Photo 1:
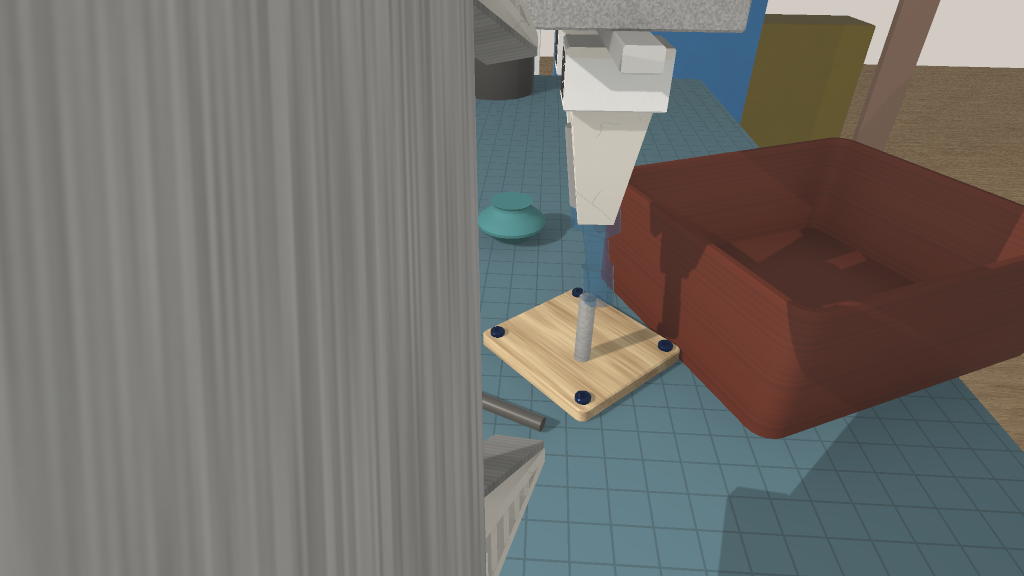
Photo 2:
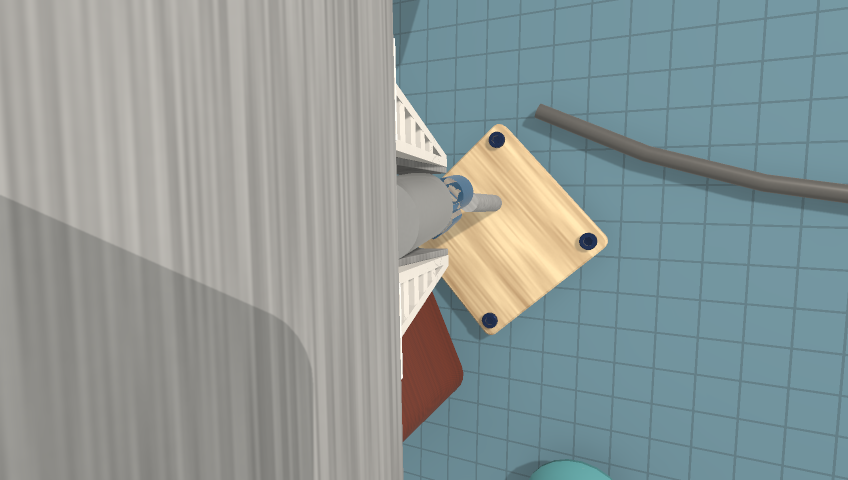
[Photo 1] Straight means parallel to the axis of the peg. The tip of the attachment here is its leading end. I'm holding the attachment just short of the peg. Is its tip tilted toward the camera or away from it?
Toward the camera.
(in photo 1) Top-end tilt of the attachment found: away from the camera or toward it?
The top end is tilted 6° away from the camera.
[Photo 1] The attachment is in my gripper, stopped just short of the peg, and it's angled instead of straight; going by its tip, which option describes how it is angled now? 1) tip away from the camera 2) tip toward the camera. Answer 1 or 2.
2
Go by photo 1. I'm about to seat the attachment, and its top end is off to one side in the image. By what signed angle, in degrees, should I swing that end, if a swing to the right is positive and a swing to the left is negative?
8°
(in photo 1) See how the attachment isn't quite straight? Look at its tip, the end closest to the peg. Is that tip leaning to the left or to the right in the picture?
Right
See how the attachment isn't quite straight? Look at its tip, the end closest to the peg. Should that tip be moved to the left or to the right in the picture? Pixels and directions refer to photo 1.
Left
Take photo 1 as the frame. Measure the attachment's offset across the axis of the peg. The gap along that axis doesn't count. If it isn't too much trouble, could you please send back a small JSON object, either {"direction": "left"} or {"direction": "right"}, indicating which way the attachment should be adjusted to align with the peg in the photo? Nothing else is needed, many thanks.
{"direction": "left"}
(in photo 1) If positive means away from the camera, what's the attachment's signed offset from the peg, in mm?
-3 mm
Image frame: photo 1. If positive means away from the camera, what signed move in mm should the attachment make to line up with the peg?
+3 mm
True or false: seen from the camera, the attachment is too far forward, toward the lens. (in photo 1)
True
